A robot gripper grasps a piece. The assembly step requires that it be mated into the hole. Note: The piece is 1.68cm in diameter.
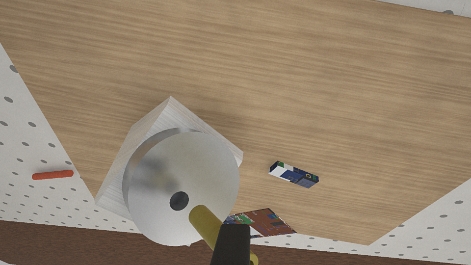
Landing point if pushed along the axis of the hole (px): (183, 200)
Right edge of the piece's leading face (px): (208, 212)
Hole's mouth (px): (179, 201)
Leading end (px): (198, 215)
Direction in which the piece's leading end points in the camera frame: [-0.52, -0.20, 0.83]
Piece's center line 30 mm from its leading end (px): (216, 234)
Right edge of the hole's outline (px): (188, 199)
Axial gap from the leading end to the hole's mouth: 33.6 mm
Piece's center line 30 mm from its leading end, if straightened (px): (216, 232)
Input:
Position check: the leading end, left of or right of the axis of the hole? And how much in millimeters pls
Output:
Right, 3.7 mm
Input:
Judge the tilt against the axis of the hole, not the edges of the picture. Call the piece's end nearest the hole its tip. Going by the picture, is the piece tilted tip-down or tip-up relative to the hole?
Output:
tip-up
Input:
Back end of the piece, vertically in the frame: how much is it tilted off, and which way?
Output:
4°, down
